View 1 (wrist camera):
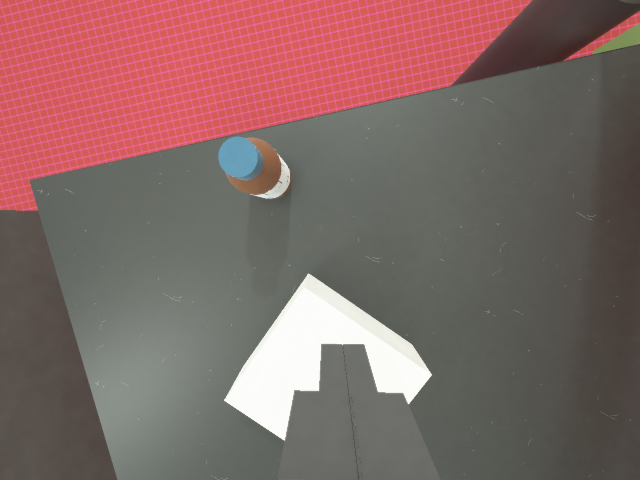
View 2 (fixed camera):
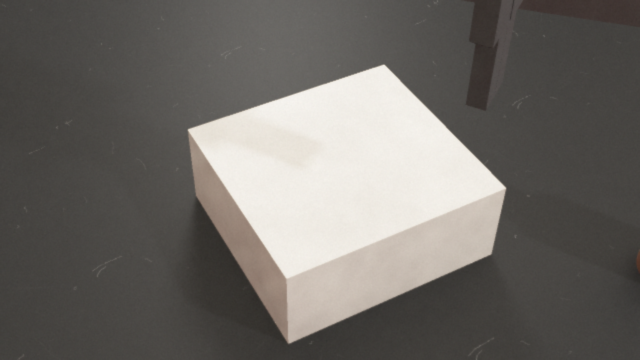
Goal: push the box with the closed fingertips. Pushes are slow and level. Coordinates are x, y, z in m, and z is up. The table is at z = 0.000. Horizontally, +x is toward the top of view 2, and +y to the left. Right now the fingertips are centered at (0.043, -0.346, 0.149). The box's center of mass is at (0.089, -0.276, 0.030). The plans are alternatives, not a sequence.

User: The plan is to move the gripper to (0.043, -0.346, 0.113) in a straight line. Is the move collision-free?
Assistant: Yes

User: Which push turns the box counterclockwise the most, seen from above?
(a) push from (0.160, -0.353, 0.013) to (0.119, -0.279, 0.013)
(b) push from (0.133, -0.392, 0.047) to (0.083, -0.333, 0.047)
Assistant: (a)

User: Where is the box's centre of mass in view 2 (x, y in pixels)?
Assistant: (340, 192)

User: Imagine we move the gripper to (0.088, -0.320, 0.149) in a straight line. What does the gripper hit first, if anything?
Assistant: Nothing

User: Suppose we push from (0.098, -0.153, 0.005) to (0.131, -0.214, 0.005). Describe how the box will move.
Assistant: It slides, and turns clockwise by about 20° (seen from above).

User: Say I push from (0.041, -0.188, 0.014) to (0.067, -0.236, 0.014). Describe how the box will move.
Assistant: It slides along with almost no turn.

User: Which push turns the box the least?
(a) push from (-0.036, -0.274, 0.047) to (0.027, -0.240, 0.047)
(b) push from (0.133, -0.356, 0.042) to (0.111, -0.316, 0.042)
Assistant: (b)

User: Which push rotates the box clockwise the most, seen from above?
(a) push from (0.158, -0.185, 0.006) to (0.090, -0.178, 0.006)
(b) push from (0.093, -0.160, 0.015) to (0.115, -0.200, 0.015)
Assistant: (b)

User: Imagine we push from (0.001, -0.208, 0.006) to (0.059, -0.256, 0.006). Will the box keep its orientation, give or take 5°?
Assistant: Yes
